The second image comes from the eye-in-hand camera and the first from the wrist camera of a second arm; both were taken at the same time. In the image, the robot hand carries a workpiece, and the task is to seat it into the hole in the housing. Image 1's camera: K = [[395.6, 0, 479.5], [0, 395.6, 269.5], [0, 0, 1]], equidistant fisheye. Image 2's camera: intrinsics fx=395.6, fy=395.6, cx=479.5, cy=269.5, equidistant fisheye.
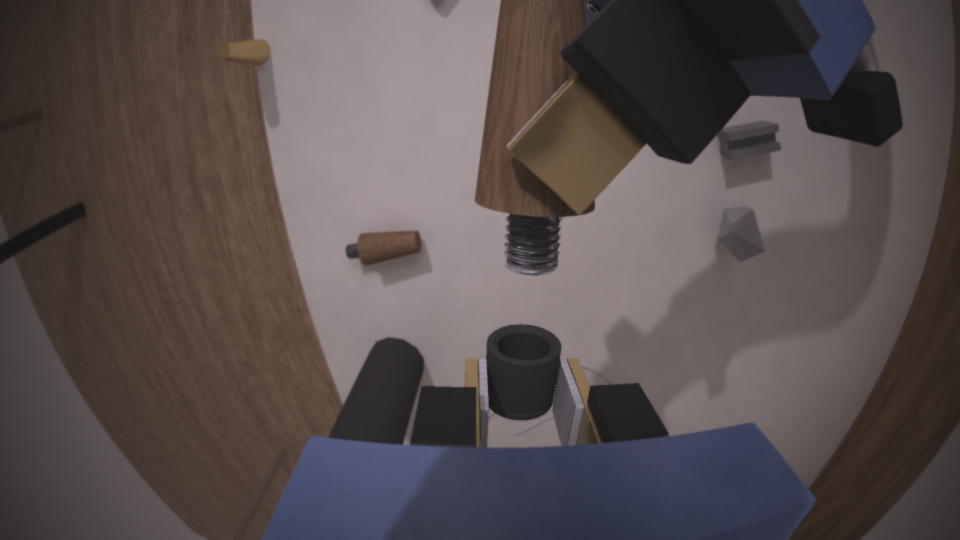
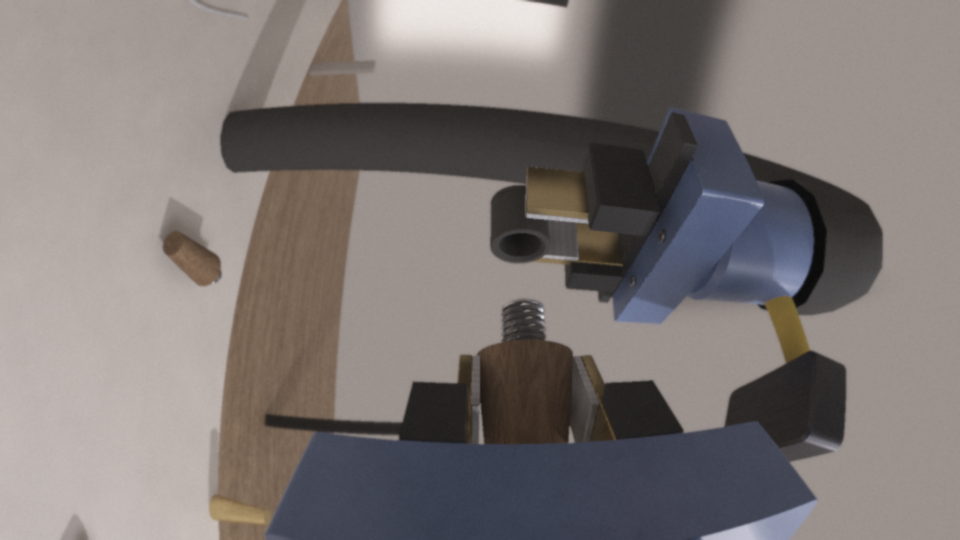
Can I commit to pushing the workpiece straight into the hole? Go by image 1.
Yes. It's lined up and straight, so push it straight in.
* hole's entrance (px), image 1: [524, 342]
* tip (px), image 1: [530, 265]
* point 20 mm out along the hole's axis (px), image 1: [529, 284]
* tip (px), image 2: [523, 307]
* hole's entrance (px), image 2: [520, 247]
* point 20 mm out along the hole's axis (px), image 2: [522, 293]
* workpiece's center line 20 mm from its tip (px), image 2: [524, 360]
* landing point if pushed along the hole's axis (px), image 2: [520, 247]
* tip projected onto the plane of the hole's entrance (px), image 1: [524, 342]
